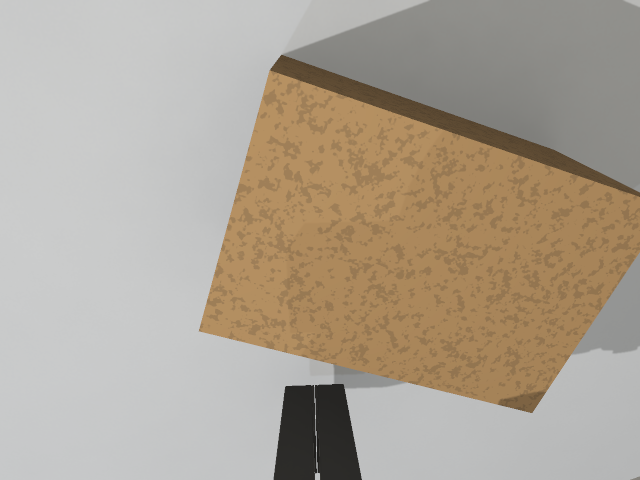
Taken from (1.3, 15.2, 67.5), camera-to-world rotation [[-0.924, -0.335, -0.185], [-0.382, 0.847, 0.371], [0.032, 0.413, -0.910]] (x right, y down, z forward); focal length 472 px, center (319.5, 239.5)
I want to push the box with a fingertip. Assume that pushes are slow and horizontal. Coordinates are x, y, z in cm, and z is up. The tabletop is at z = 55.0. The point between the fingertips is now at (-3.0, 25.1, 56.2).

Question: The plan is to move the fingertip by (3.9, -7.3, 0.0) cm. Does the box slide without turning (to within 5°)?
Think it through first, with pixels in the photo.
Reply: The push goes from (315, 405) to (280, 144).
In the photo, it goes mostly up.
The center of mass is at (402, 227). Projected to the push's height, it's at (394, 211).
The push's line passes left of the center of mass.
Pushing up, left of the center of mass, turns it clockwise.
Answer: No
